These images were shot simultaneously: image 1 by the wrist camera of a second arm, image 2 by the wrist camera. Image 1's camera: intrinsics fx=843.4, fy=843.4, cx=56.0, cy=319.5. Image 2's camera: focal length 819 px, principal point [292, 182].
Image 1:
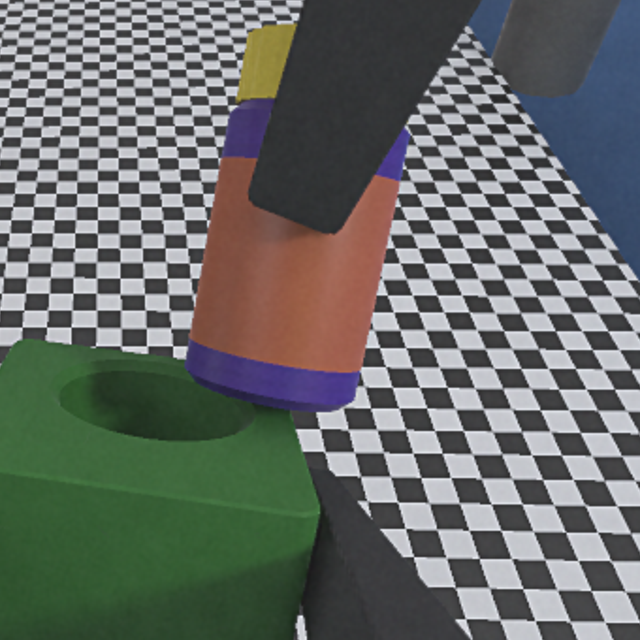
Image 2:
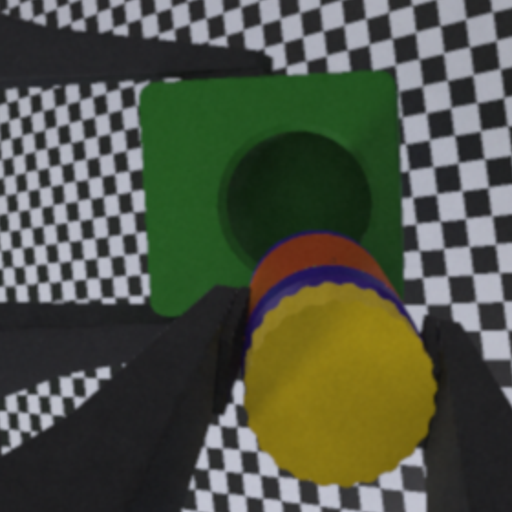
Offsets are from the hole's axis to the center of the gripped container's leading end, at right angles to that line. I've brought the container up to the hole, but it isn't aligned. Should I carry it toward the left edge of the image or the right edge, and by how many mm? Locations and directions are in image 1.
The left edge, 20.5 mm
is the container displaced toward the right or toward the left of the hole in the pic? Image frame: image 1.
toward the right
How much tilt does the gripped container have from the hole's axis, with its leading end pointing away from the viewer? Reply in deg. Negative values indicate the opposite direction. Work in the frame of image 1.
-10
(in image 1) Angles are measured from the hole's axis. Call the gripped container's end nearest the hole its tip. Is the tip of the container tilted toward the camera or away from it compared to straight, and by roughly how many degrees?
Toward the camera, 10°
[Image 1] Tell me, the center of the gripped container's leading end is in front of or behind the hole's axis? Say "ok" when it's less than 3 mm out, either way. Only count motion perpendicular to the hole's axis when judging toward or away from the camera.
behind
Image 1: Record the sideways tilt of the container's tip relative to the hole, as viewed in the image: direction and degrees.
Left, 2°
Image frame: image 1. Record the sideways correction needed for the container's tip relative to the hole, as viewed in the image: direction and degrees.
Right, 2°
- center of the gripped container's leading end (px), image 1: [265, 390]
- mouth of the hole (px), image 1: [151, 395]
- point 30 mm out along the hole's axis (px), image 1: [172, 238]
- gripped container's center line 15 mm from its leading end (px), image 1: [280, 312]
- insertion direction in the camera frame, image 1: [-0.09, 0.95, 0.30]
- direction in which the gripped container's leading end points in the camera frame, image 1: [-0.15, 0.98, 0.14]
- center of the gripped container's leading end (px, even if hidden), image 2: [316, 295]
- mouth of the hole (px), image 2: [297, 205]
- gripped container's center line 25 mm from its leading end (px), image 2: [323, 325]
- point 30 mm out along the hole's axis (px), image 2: [276, 219]
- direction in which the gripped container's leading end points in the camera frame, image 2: [-0.03, -0.10, 0.99]
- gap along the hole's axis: 2.5 mm
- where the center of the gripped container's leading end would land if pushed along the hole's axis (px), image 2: [318, 293]
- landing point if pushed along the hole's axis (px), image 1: [263, 403]
